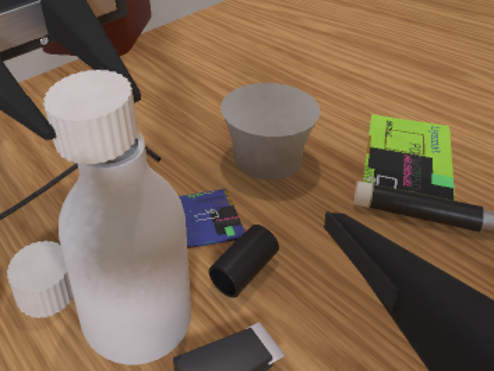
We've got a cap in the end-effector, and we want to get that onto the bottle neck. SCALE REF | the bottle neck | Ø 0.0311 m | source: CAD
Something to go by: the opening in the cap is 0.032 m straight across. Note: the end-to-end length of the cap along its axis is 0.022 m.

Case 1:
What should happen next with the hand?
Swing the cap's upper end 2° to the far side, pivoting on its bottom. Move the cap 5.2 mm right and 4.0 mm to the far side. Then push it straight on.
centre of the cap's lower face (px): (96, 135)
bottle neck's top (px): (109, 145)
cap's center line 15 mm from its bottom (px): (90, 107)
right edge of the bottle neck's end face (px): (142, 139)
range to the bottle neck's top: 22.8 cm
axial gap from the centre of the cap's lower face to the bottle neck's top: 9.3 mm
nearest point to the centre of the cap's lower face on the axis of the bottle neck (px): (107, 128)
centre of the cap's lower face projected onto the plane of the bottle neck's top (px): (99, 152)
